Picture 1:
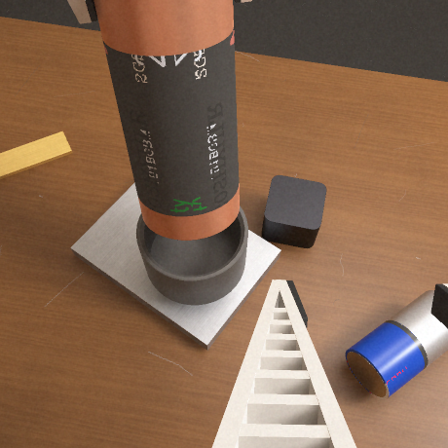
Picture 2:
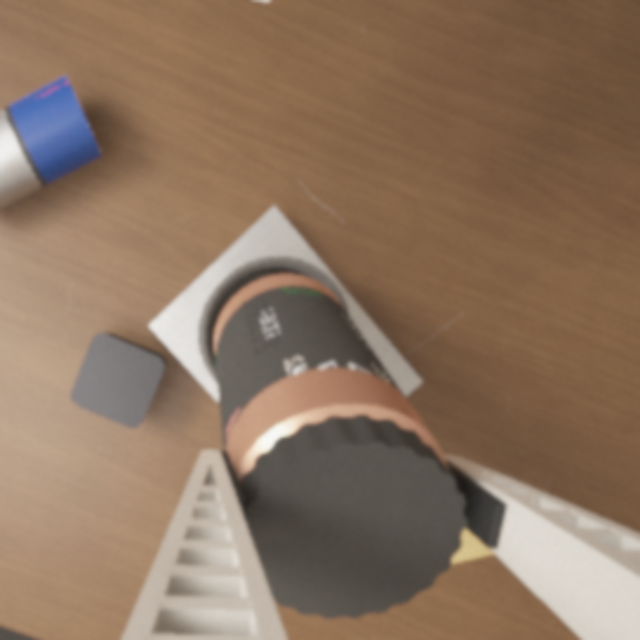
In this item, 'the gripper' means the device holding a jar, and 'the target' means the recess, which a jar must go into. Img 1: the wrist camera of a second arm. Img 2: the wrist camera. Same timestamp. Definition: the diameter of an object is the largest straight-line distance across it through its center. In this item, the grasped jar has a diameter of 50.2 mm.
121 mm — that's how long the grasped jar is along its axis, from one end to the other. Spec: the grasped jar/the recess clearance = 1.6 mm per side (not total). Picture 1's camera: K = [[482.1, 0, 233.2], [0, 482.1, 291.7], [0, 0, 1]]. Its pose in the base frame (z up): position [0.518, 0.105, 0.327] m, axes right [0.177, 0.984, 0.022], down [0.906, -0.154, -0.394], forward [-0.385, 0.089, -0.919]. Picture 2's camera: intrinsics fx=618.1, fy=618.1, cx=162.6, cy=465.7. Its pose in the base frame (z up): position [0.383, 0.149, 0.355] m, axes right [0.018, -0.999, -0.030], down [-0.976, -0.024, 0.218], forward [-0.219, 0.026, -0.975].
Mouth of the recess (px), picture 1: (192, 229)
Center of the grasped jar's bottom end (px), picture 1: (191, 210)
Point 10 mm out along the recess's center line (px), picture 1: (191, 220)
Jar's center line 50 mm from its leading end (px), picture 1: (179, 120)
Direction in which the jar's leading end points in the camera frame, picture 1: [0.04, 0.67, 0.74]
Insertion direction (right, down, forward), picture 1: [-0.02, 0.39, 0.92]
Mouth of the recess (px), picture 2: (275, 335)
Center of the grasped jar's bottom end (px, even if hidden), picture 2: (279, 339)
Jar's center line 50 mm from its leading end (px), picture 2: (299, 395)
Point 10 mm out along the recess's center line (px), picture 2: (278, 335)
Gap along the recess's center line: 17 mm
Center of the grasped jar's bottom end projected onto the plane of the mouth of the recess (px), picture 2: (273, 338)
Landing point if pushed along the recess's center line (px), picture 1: (193, 227)

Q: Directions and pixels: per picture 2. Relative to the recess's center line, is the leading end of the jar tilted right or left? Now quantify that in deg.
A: 0 deg

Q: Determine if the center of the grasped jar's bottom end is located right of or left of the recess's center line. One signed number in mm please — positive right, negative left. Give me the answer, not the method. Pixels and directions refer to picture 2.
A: -1

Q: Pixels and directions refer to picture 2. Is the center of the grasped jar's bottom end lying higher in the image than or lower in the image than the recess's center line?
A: Lower

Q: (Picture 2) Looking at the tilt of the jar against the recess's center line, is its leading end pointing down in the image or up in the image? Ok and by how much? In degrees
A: Up, 19 deg

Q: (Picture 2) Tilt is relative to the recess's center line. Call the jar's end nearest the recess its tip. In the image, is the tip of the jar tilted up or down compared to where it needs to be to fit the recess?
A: up
